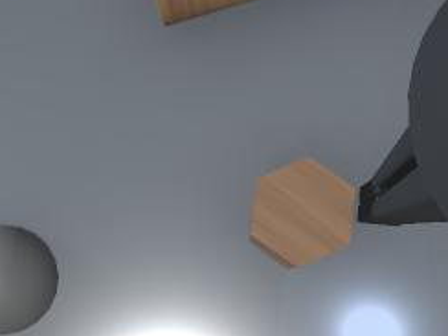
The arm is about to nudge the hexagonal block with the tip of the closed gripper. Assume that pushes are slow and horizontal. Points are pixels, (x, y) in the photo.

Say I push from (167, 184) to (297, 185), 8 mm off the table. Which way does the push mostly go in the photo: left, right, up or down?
right

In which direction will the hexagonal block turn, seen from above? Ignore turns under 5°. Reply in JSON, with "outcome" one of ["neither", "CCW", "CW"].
{"outcome": "CW"}
